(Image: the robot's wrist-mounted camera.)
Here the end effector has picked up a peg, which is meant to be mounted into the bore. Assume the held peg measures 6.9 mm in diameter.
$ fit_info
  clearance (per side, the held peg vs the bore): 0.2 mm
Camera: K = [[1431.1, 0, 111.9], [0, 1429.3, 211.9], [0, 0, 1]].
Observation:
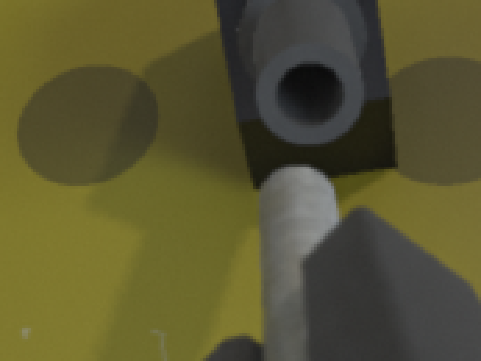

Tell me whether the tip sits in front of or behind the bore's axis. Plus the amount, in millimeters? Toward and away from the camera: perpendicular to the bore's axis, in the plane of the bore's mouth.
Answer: behind, 1.1 mm
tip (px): [296, 201]
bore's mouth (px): [309, 94]
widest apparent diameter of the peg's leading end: 77 px
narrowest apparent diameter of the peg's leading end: 70 px
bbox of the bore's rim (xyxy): [275, 62, 344, 126]
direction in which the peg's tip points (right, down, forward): [0.08, -0.39, 0.92]
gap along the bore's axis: 26.4 mm
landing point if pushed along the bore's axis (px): [287, 107]
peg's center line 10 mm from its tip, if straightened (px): [300, 247]
